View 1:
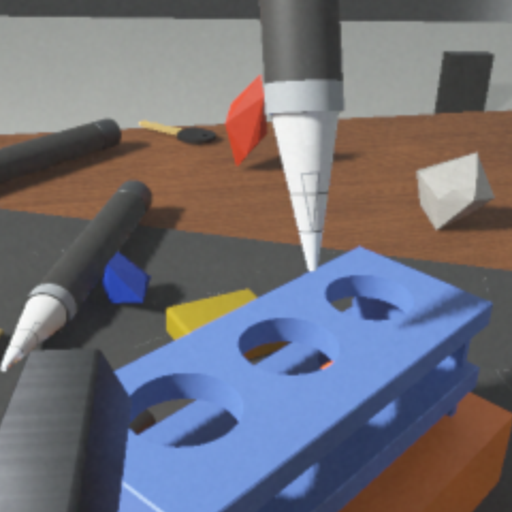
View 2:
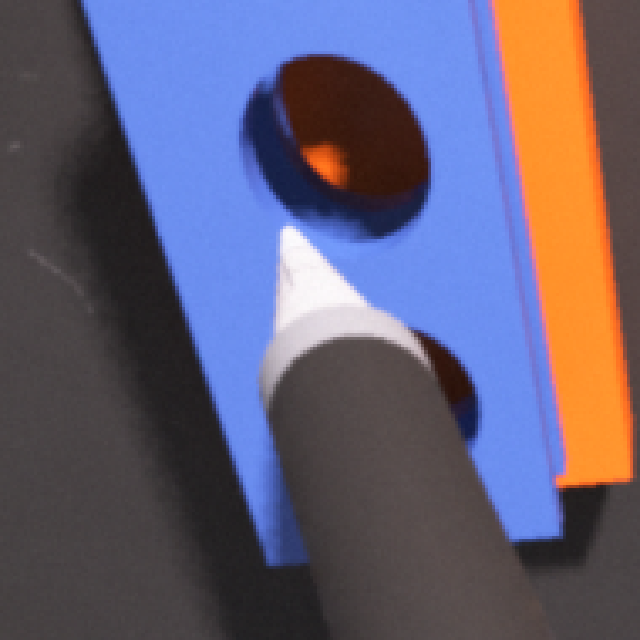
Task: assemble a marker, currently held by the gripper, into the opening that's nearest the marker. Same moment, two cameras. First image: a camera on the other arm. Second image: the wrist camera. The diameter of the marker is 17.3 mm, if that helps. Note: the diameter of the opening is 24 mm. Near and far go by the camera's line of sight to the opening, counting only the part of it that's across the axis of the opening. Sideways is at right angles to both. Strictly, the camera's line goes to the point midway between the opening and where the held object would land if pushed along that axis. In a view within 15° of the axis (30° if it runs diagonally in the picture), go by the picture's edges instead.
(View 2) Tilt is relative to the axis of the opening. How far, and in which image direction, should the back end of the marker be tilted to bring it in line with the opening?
19° to the left
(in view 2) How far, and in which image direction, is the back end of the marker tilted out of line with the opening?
19° to the right
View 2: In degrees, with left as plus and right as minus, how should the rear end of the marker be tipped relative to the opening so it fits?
+19°
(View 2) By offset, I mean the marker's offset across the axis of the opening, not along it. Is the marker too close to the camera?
No.
